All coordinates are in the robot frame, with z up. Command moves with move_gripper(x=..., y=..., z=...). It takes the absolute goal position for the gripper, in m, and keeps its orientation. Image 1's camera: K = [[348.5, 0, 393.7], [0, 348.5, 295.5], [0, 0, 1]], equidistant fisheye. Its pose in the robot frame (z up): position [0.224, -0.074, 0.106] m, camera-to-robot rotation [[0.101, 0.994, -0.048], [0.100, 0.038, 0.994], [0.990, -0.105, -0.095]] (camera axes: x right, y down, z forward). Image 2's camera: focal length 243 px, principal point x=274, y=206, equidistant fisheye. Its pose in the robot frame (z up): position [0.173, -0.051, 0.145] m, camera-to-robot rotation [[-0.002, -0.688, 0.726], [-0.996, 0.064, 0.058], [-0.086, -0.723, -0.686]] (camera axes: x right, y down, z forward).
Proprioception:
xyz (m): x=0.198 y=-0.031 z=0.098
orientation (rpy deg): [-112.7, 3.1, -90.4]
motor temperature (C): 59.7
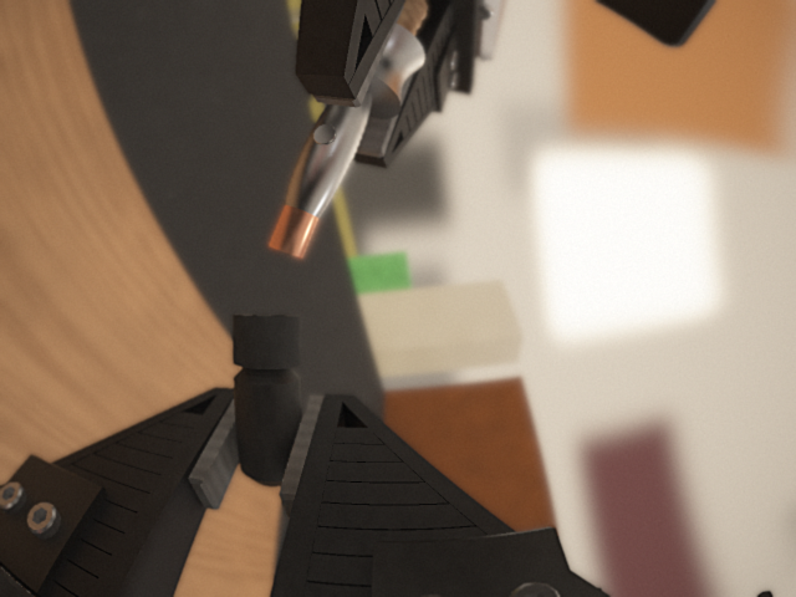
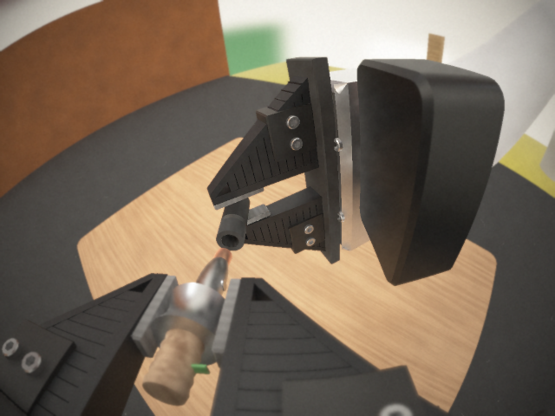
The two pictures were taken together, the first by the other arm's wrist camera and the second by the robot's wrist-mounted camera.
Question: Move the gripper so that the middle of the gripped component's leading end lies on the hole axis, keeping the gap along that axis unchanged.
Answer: move_gripper(x=0.198, y=-0.031, z=0.096)
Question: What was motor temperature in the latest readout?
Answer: 59.7 C
